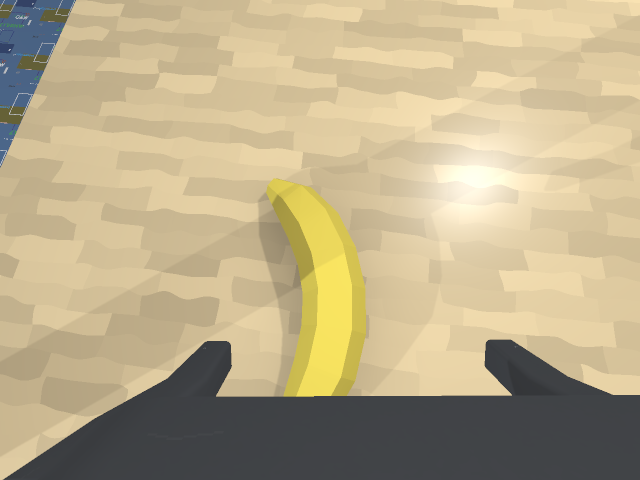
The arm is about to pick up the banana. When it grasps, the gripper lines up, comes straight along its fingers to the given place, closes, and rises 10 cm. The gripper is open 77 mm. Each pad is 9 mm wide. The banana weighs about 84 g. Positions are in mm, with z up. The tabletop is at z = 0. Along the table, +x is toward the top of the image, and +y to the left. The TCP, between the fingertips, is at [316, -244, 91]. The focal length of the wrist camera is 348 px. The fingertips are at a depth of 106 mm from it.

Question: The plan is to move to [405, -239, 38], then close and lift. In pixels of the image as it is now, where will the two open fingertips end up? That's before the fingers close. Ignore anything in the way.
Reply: [261, 177] and [407, 175]

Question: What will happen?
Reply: The fingers miss it, and close on air.
